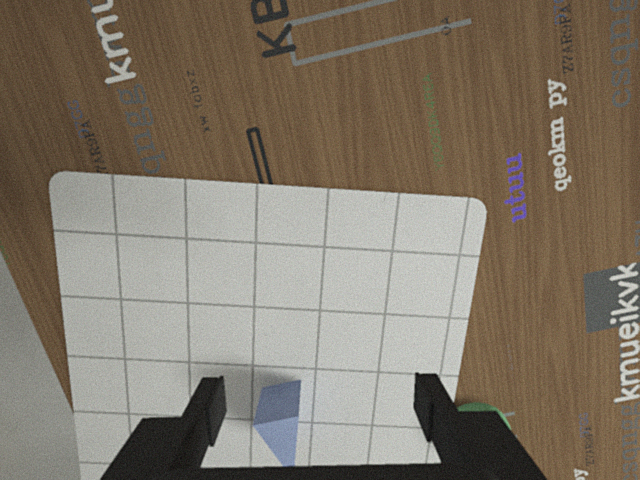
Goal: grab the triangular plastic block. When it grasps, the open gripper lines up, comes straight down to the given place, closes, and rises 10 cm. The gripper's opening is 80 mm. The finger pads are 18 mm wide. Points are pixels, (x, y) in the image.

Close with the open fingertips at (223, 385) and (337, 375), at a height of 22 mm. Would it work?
No.
